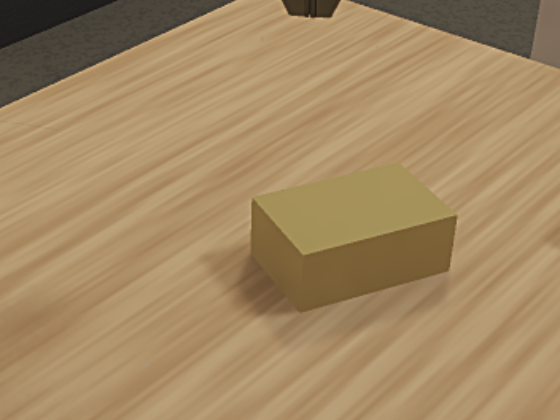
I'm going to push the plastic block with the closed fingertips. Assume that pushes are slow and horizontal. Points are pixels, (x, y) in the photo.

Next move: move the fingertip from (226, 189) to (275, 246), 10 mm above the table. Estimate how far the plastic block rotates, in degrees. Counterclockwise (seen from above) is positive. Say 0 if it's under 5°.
35
